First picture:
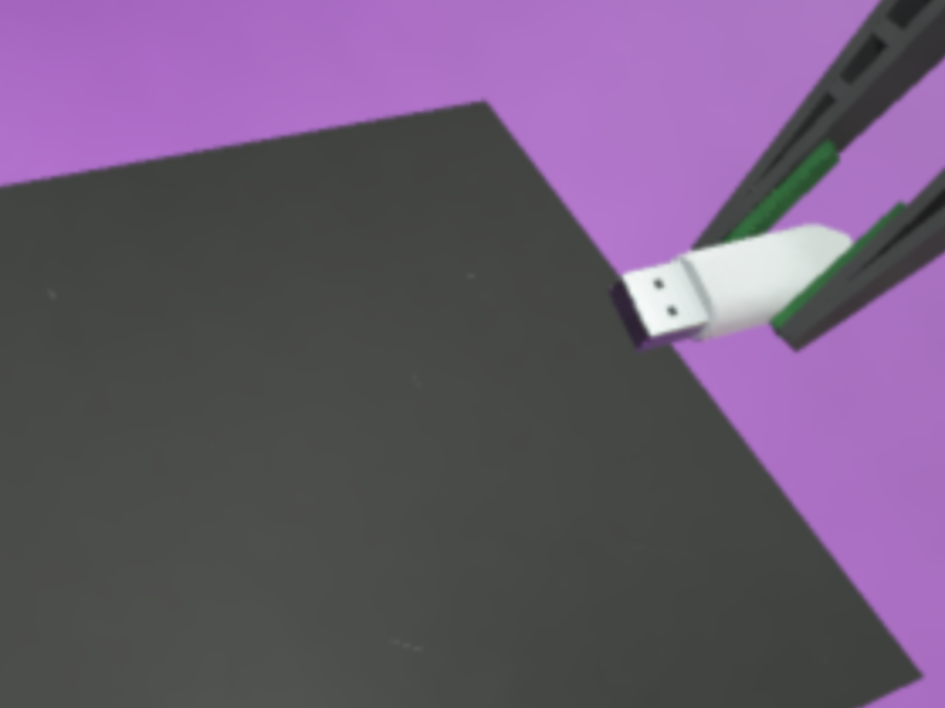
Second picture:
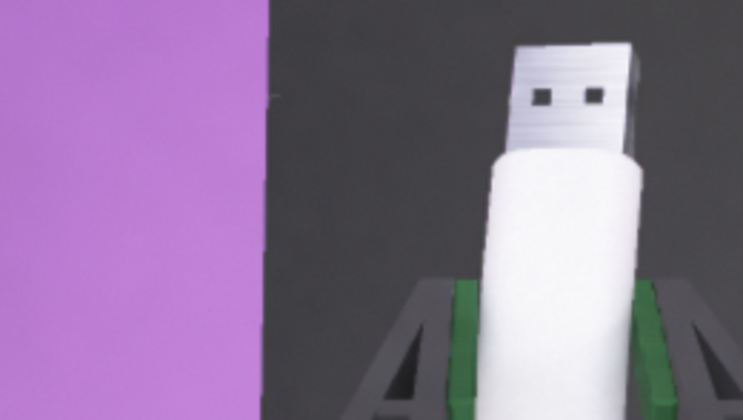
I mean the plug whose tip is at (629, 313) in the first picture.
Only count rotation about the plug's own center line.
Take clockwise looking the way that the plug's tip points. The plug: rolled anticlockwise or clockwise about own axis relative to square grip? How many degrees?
15° anticlockwise
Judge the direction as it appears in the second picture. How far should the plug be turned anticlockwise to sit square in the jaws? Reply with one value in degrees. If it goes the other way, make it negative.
-15
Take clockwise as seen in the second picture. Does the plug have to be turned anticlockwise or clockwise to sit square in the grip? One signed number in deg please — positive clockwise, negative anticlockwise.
15
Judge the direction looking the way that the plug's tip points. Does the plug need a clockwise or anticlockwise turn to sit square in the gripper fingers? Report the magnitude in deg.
15° clockwise
